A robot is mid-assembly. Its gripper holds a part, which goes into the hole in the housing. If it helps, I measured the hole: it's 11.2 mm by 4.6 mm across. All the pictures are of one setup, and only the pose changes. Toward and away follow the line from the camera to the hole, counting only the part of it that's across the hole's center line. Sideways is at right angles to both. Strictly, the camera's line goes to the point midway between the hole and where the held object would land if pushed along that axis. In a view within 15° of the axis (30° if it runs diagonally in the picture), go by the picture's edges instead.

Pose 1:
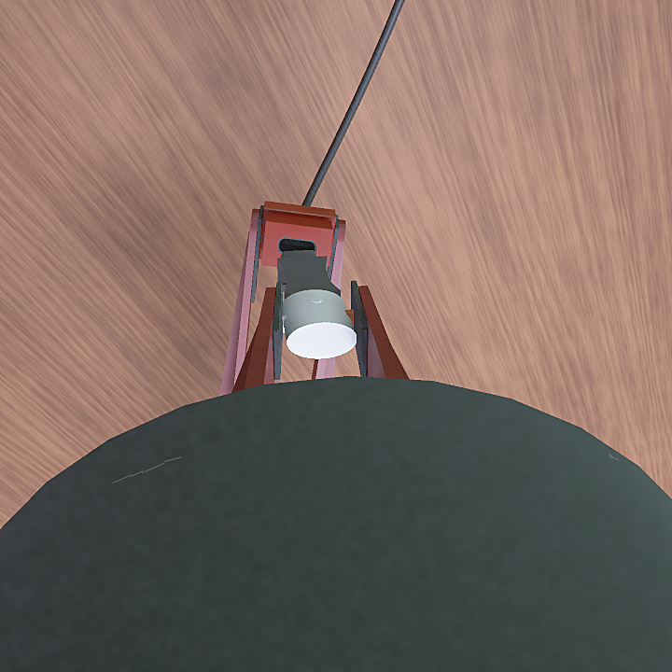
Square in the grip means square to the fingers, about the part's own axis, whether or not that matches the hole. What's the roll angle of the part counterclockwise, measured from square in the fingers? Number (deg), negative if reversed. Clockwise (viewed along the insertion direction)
-0.2
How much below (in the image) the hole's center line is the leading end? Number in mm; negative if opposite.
-2
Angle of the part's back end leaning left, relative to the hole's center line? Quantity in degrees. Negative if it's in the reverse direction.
-5.4
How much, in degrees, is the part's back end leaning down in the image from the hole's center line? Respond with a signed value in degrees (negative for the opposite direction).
+4.3
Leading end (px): [298, 256]

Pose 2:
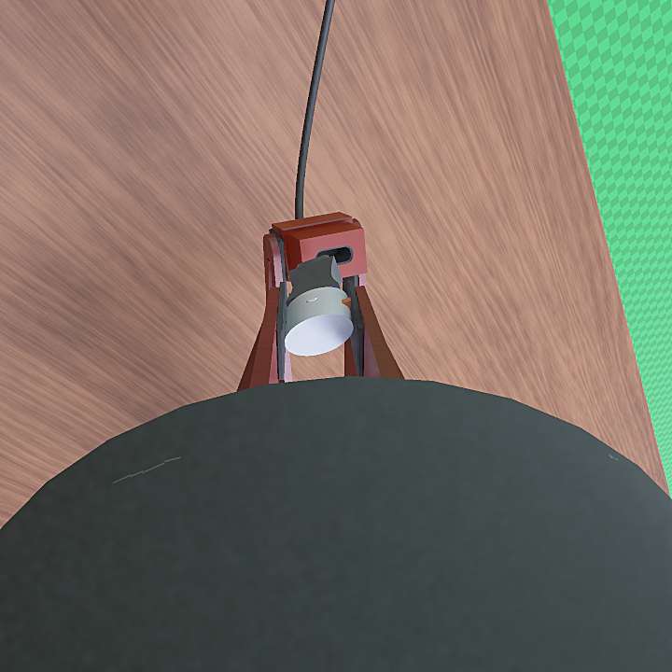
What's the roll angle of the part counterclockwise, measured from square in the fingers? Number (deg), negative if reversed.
+18.8
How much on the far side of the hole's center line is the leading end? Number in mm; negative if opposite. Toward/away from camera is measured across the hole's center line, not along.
-8
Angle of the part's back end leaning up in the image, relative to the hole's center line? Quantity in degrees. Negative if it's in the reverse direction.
-12.8
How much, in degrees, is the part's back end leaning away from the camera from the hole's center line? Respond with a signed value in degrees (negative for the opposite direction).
-14.1
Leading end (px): [314, 264]

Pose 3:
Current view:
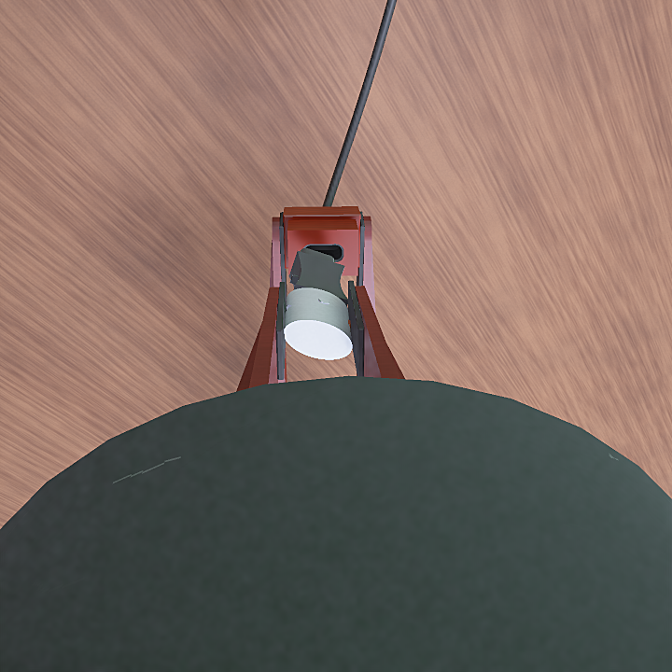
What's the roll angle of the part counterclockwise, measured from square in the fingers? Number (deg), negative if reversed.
-19.0
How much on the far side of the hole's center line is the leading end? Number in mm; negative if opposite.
-1
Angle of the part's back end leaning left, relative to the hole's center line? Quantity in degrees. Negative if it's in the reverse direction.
+0.8
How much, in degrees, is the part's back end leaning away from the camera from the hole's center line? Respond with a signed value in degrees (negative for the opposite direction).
+2.3
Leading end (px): [316, 257]
